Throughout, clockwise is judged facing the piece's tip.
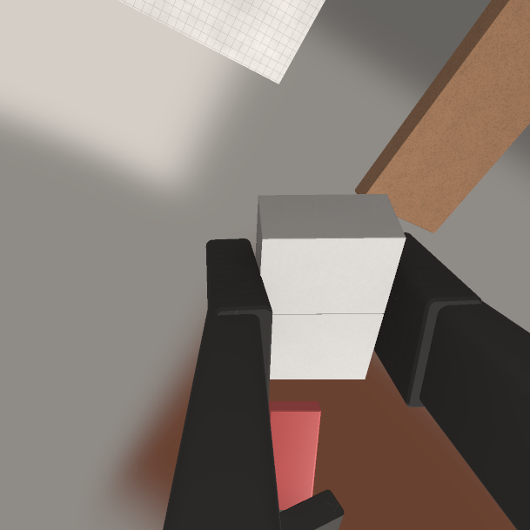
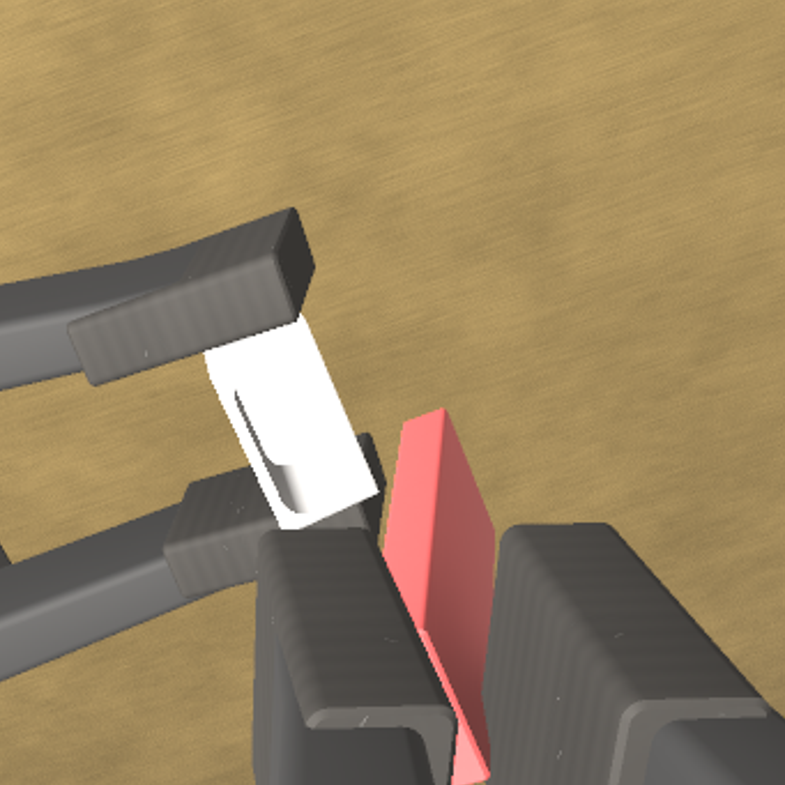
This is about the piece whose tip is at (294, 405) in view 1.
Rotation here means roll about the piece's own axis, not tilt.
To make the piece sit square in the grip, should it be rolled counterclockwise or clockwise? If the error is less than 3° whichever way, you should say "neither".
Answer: counterclockwise
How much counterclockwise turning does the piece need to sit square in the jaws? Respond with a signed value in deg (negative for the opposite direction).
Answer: +26.9
